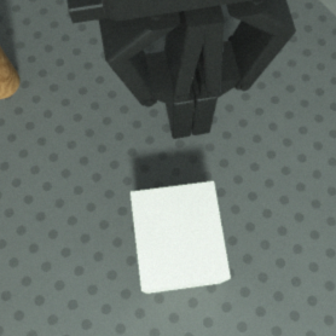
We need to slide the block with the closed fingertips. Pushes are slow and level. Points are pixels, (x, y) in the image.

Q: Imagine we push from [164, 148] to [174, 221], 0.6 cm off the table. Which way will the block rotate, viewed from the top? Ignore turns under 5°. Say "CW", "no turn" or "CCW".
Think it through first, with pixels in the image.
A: In the image, it goes mostly down.
The center of mass is at [178, 240]. Projected to the push's height, it's at [177, 244].
The push's line passes through the center of mass.
Pushing down, through the center of mass, slides it with almost no turn.
Answer: no turn
